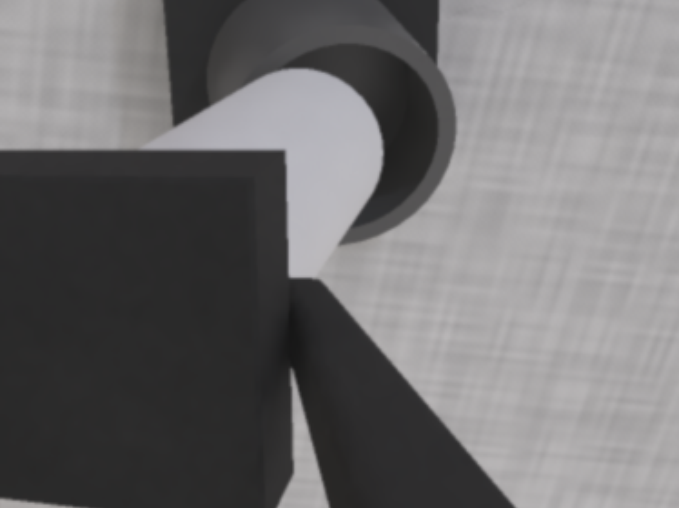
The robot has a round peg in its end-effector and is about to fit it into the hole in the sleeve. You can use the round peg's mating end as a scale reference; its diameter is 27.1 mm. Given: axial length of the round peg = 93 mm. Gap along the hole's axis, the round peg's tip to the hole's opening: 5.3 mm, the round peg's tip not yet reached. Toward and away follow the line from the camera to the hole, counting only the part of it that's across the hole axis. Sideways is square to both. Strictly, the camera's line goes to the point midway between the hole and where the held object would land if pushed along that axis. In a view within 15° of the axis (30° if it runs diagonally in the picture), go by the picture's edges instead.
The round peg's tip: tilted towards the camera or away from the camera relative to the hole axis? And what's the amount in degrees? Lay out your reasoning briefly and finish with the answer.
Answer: Tip at [297, 152]
50 mm back along its center line: [212, 232]
If it were straight, that would be at [356, 293]
The difference has a component of 102.0 px towards the camera
At about 7.2 px/mm, that's 102.0 / 7.2 = 14.2 mm
Its tail end leans asin(14.2 / 50) = 16° that way, so its tip points away from the camera
Answer: 16° away
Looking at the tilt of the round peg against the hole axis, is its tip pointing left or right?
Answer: Right
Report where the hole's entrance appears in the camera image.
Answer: [339, 140]
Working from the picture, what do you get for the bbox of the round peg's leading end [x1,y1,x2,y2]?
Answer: [217, 69, 381, 233]
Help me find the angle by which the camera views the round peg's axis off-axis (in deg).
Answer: 16
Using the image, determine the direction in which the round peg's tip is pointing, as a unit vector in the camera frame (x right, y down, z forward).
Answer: [0.36, -0.31, 0.88]
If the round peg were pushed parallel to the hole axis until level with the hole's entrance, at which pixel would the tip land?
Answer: [293, 141]
